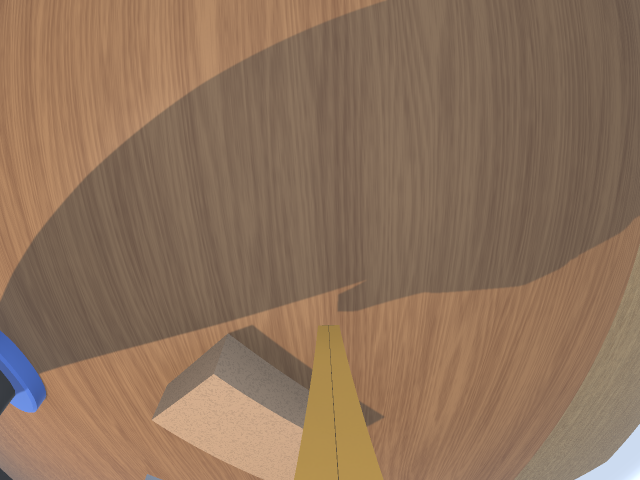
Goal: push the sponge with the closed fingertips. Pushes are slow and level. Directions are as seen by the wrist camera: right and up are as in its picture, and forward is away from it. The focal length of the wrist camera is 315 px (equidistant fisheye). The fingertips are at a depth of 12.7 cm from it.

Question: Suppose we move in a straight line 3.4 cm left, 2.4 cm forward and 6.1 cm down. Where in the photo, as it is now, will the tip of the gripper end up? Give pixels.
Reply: (265, 420)

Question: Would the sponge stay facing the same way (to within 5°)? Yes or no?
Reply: Yes

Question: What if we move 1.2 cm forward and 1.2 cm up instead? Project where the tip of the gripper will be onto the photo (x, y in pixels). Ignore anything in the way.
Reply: (327, 299)
